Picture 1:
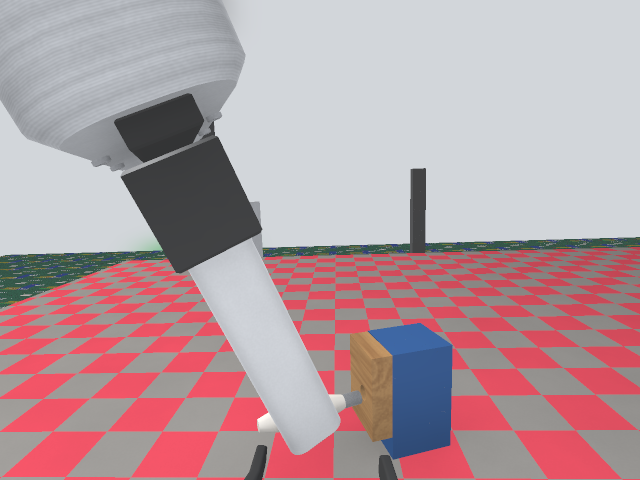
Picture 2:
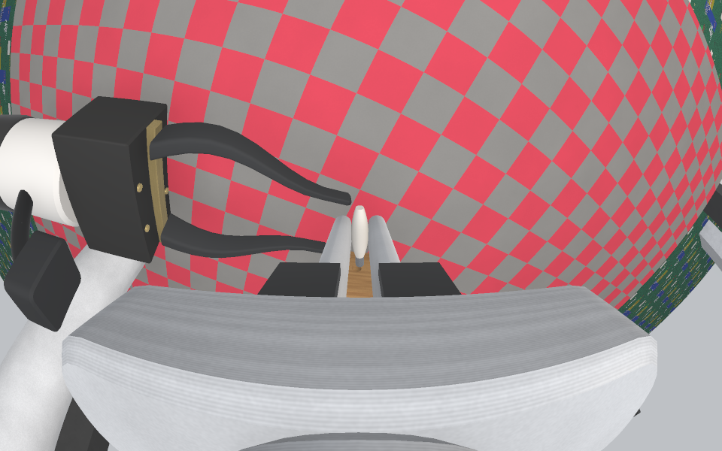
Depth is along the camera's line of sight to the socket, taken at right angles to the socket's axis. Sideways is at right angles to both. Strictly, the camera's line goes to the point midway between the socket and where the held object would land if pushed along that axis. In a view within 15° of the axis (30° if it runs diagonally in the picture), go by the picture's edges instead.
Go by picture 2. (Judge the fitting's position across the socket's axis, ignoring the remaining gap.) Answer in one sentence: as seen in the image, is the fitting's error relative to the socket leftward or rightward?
Its error is rightward.

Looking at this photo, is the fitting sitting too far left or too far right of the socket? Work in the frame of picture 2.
It's sitting too far right.

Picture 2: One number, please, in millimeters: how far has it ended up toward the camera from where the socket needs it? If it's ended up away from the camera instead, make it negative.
-3.4 mm

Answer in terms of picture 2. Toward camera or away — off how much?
3.4 mm away from the camera.

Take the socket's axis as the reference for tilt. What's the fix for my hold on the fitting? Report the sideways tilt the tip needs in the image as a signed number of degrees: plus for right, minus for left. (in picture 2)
-7°

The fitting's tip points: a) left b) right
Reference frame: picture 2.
b

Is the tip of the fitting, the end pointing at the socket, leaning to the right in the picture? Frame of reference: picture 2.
Yes
